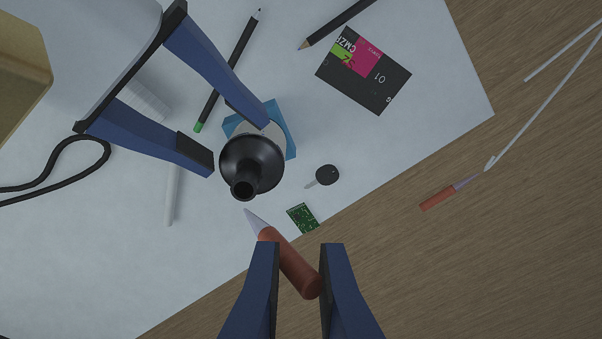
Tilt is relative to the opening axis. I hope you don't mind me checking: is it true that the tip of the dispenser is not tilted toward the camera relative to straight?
Yes
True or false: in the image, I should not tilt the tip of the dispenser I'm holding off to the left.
True
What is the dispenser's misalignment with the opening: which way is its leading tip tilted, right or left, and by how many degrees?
Left, 27 degrees
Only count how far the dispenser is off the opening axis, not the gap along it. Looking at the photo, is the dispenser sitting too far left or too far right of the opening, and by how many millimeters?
Too far right, 4.4 mm
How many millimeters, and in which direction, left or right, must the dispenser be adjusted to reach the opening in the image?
4.4 mm, left
